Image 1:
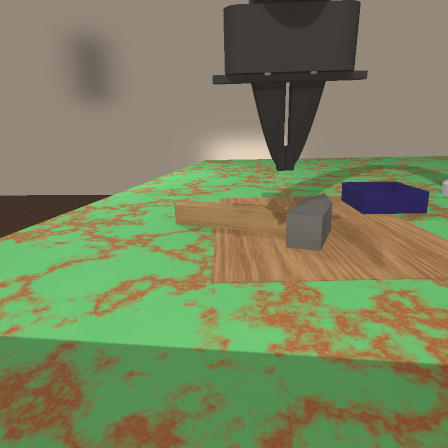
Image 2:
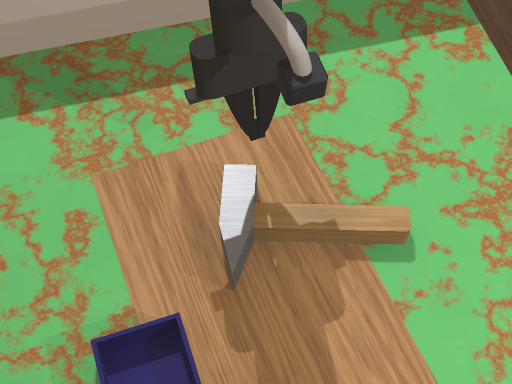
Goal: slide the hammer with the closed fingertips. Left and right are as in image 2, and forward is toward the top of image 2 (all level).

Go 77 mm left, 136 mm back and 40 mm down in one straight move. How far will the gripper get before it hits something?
All the way
